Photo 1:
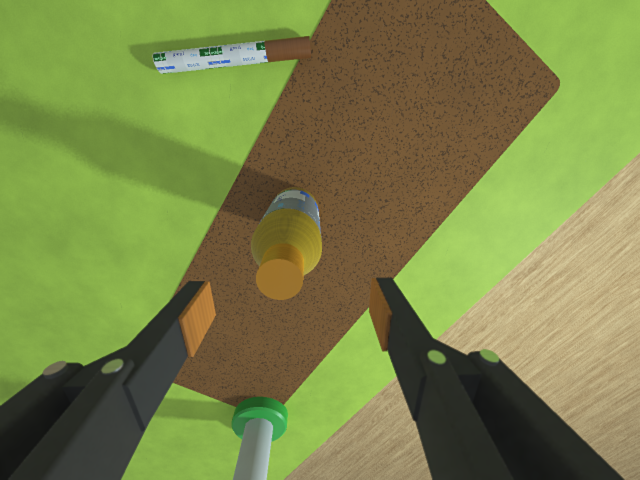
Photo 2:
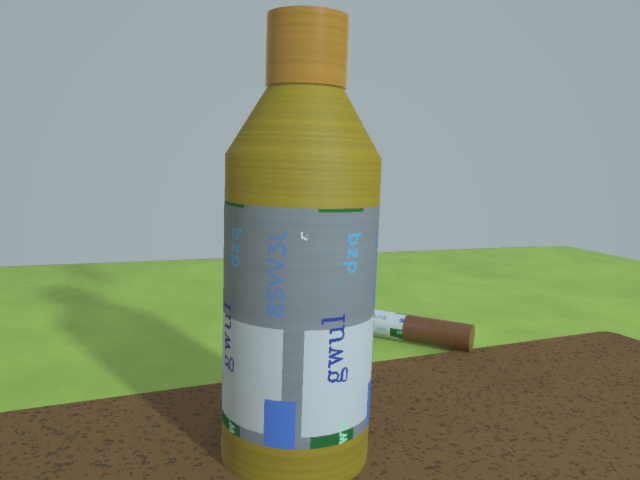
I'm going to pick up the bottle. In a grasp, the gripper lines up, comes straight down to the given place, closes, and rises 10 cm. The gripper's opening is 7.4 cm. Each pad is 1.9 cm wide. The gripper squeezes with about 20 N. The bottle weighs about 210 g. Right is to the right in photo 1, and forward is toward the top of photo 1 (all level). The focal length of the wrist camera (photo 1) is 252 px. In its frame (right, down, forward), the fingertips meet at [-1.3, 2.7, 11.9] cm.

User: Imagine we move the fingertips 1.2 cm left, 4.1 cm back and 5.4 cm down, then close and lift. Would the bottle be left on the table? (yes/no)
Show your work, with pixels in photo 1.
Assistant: Open fingertips: [232, 302] and [334, 300]
Their height above the table: 13.3 cm
Way in: clear.
Between the pads: nothing. They close 0.9 cm to the side of it.
Answer: yes

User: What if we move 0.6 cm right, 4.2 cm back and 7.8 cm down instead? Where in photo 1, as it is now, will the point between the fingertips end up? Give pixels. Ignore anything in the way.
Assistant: [307, 284]
